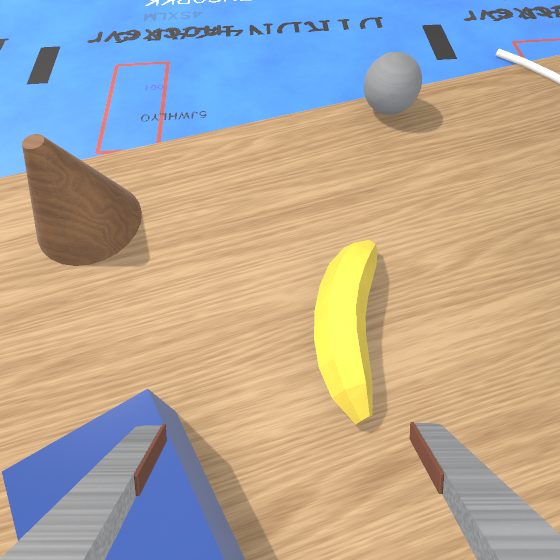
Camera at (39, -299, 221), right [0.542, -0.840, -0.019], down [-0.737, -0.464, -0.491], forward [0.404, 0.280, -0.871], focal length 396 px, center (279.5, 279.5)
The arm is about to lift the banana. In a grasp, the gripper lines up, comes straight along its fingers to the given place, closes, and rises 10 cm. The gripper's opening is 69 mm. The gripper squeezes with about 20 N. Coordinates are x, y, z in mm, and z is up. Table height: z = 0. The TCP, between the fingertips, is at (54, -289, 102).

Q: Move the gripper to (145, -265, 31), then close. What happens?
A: The fingers miss it, and close on air.

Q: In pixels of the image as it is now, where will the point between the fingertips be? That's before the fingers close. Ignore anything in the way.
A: (338, 278)
